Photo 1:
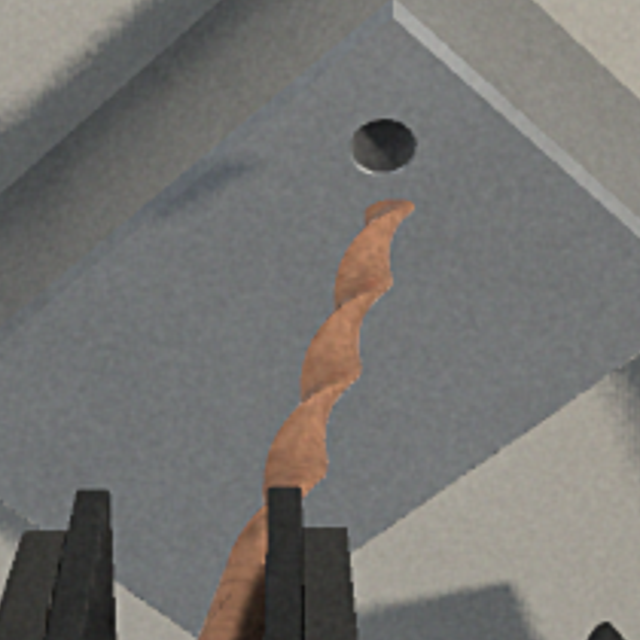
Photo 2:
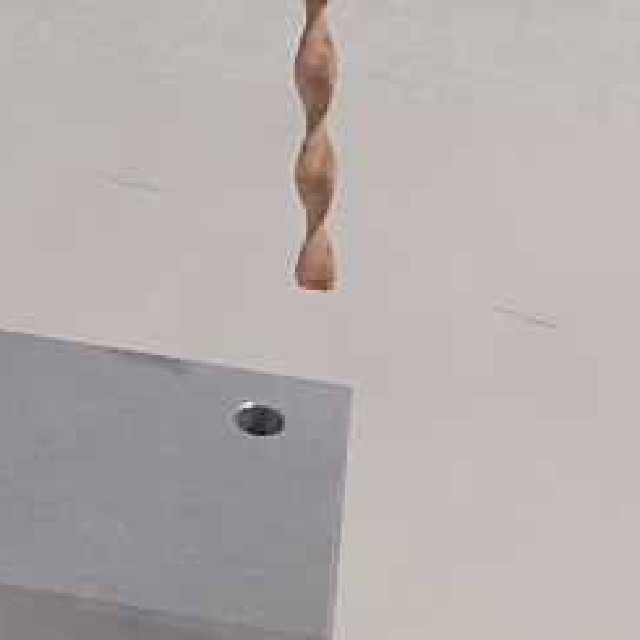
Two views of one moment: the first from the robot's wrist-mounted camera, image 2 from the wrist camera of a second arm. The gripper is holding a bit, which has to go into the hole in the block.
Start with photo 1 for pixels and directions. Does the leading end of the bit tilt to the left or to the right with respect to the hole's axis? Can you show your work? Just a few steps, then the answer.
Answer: Leading end at x=389, y=210
30 mm back along its center line: x=272, y=531
If it were straight, that would be at x=412, y=540
The difference has a component of 139.1 px to the left
At about 18.81 px/mm, that's 139.1 / 18.81 = 7.4 mm
Its rear end leans asin(7.4 / 30) = 14° that way, so its leading end points to the right
So: Right
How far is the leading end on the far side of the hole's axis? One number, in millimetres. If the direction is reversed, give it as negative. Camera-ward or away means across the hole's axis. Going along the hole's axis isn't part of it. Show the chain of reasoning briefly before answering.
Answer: Photo 1: leading end at x=389, y=210, hole at x=383, y=147
Photo 2: leading end at x=315, y=286, hole at x=259, y=419
Let g be the gap along the axis, d the offset away from photo 1's camera, and s the offset to the right in photo 1
s ≈ 0.1 mm
In photo 1 it looks 3.9 mm out along the axis: 0.56 g + 0.83 d = 3.9
In photo 2 it looks 12.0 mm out along the axis: 0.79 g - 0.49 d - 0.38 s = 12.0
Solving: g = 12.8 mm, d = -3.9 mm
So: -3.9
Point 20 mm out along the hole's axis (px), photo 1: x=395, y=330
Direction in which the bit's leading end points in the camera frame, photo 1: [0.28, -0.61, 0.74]
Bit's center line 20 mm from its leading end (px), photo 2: x=315, y=51
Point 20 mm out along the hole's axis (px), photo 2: x=296, y=228
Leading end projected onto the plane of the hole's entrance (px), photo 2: x=290, y=403
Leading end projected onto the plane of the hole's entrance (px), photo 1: x=381, y=98
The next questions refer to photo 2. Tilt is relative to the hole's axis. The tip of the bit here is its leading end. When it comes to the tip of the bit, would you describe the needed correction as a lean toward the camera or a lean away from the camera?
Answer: Away
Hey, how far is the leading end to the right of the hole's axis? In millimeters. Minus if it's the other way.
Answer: +2.5
